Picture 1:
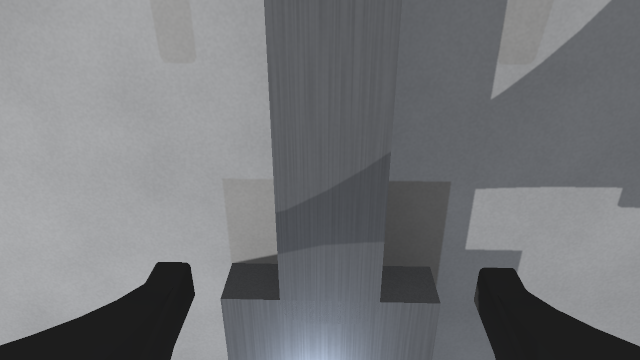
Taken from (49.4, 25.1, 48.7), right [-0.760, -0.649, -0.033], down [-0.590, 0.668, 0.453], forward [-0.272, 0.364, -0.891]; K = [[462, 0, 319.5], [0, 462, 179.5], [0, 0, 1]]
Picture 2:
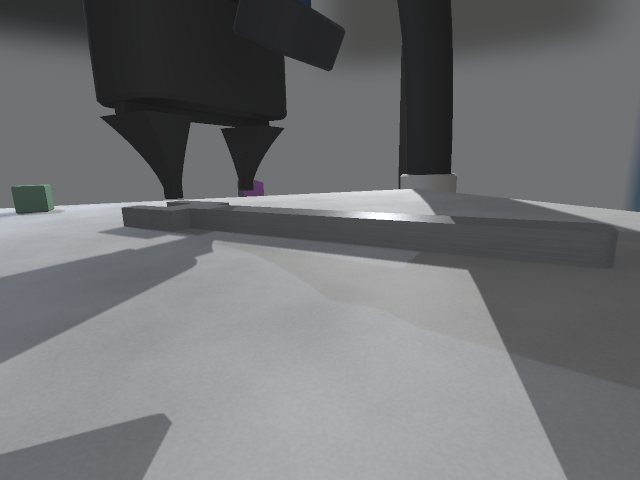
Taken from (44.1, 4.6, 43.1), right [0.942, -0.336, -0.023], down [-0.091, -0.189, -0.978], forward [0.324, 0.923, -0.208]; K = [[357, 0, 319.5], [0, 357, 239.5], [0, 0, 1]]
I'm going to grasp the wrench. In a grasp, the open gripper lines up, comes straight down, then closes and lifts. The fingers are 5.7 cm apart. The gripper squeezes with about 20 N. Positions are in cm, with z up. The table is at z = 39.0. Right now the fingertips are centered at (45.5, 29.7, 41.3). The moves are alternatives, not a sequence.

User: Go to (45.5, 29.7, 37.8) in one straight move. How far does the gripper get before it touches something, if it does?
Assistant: About 2.3 cm

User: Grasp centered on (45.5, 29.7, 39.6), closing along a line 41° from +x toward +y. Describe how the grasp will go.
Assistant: It swings in the fingers, since they grip too far from its center of mass.

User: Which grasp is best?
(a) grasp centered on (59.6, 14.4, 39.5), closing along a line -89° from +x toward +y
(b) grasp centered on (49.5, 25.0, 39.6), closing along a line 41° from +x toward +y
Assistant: (b)

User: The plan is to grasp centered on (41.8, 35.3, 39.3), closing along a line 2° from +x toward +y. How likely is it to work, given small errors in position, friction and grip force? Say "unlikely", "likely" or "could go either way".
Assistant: unlikely

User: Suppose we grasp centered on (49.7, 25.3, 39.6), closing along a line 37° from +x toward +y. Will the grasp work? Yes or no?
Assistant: Yes

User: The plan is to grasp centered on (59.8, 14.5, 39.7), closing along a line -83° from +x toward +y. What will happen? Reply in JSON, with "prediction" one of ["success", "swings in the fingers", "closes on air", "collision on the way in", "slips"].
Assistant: {"prediction": "slips"}

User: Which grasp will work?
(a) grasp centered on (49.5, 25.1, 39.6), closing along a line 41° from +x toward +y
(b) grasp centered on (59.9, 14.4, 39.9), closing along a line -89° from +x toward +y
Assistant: (a)

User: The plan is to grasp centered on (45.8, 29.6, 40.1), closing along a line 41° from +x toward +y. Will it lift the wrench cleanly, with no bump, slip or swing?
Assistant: No.

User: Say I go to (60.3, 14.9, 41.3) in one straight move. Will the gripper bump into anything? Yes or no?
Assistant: No
